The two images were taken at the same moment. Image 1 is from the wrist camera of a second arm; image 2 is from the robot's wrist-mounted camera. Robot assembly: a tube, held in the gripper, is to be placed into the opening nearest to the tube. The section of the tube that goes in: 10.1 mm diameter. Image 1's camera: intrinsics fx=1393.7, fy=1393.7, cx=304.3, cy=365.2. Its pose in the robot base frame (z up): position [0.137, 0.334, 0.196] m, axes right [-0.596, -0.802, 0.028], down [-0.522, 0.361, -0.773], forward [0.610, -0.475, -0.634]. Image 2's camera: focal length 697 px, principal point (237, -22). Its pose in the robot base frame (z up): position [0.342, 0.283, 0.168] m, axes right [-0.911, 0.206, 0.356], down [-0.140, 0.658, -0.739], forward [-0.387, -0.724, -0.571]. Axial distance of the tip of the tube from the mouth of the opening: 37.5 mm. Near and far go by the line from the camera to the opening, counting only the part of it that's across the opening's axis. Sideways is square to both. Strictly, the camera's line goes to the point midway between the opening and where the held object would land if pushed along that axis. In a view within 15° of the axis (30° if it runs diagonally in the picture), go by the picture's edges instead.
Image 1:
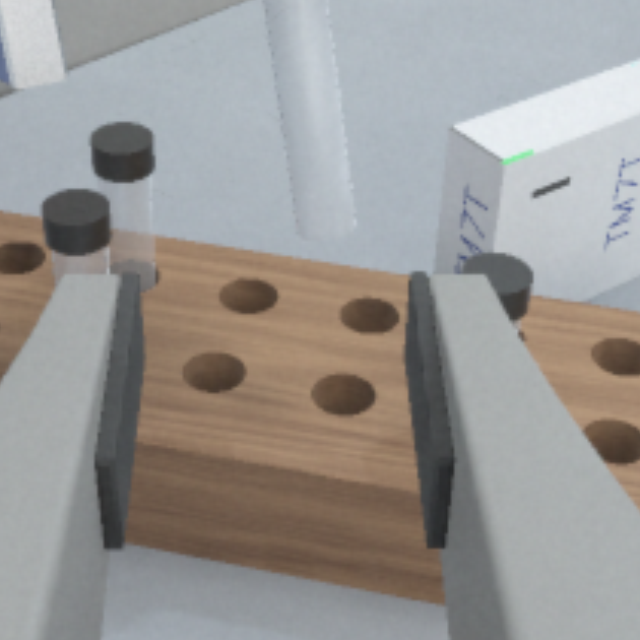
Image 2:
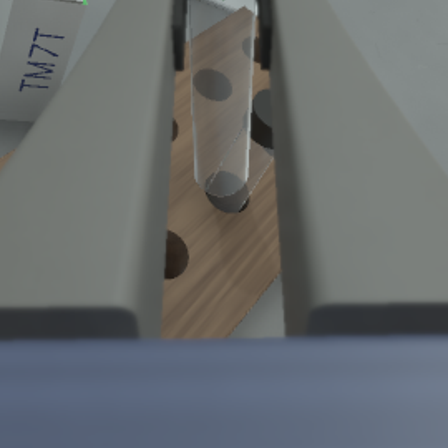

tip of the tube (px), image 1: (327, 232)
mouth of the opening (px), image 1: (343, 394)
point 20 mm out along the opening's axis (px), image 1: (348, 308)
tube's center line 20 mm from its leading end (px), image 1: (311, 115)
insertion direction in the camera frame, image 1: [-0.03, 0.77, 0.63]
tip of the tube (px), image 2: (221, 175)
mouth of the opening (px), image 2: (163, 253)
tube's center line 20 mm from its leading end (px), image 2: (221, 104)
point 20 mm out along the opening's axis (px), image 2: (191, 203)
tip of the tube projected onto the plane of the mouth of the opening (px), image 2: (162, 274)
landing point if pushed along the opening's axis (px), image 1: (319, 401)
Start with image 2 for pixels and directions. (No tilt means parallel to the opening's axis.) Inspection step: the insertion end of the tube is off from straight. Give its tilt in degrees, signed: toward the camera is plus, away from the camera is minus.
-10°
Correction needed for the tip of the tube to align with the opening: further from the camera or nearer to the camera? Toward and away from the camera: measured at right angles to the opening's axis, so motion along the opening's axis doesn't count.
further
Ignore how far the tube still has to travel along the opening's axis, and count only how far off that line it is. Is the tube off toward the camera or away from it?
toward
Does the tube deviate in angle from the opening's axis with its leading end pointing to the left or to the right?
right
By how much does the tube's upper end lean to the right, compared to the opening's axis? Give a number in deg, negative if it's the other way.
-18
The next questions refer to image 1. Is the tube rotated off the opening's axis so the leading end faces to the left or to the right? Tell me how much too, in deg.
right, 10°
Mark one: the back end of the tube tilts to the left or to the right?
left
